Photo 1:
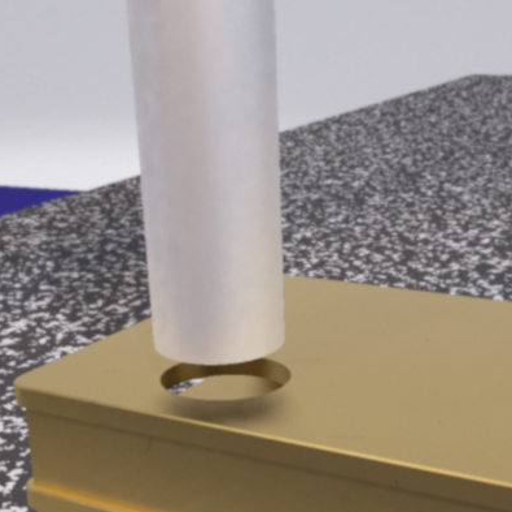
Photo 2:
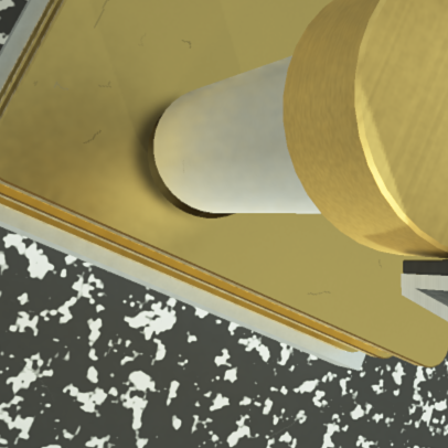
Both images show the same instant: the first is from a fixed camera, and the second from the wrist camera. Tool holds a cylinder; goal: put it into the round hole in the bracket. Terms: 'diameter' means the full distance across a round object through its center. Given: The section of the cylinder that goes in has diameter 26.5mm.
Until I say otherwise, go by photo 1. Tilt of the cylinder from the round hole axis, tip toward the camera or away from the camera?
away

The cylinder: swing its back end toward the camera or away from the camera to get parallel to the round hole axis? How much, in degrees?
away, 2.1 degrees

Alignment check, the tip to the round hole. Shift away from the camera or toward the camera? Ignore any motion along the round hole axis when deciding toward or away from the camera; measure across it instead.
toward

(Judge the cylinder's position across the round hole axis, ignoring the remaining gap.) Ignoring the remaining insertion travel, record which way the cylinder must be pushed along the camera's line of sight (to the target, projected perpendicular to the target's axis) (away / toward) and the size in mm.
Toward, 0.9 mm

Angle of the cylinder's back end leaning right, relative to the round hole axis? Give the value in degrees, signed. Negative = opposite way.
-0.5

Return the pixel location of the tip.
[219, 340]

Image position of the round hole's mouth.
[225, 376]

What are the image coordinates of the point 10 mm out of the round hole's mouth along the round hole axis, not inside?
[223, 329]

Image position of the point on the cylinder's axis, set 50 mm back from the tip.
[205, 84]

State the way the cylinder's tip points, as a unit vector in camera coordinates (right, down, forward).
[0.02, 0.92, 0.39]

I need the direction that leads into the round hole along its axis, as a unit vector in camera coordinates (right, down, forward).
[0.01, 0.93, 0.36]

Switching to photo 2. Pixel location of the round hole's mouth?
[210, 156]

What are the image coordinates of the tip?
[217, 150]

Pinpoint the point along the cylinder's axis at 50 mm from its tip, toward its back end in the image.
[322, 133]

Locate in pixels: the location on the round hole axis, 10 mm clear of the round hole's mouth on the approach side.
[227, 152]

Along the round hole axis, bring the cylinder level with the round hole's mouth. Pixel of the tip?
[206, 153]

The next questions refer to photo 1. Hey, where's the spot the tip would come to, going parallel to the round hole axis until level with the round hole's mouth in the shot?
[221, 375]

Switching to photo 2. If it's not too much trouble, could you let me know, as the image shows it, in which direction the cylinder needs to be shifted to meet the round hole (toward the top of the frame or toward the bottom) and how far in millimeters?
Toward the bottom of the frame, 1.0 mm

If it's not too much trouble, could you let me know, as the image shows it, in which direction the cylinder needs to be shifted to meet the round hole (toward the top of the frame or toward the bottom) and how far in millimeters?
Toward the bottom of the frame, 1.0 mm
